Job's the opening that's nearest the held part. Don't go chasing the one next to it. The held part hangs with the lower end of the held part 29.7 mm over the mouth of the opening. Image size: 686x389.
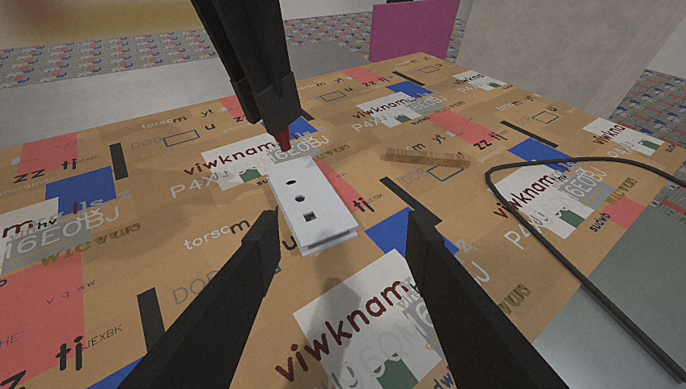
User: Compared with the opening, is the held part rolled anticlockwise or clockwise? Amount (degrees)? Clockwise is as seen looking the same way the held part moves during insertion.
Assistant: Hard to tell from this view: probably between 12° clockwise and 25° anticlockwise. I'd look again from closer, or from another side.
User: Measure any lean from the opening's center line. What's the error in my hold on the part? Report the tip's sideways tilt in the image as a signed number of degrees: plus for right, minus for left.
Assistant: 8°
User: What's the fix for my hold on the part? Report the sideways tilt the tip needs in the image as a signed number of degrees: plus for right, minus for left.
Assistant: -8°
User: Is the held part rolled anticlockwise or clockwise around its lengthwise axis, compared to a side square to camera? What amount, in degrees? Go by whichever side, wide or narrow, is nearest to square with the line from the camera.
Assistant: Can't tell exactly from this view: probably between 3° clockwise and 33° anticlockwise. I'd look again from closer, or from another side.
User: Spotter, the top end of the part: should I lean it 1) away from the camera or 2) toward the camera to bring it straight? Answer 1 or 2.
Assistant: 1
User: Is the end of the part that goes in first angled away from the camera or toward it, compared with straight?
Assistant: away
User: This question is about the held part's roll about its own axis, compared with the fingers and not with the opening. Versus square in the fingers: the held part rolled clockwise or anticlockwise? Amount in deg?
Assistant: Unclear from this view: somewhere between 35° clockwise and 2° anticlockwise. I'd look again from closer, or from another side.
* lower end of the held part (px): (286, 149)
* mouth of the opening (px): (291, 182)
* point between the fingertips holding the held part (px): (275, 117)
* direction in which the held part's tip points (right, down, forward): [0.06, 0.57, 0.82]
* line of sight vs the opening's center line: 49°
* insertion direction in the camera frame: [-0.03, 0.72, 0.69]
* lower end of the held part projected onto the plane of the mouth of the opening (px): (291, 182)
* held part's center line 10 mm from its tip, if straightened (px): (284, 136)
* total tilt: 12°
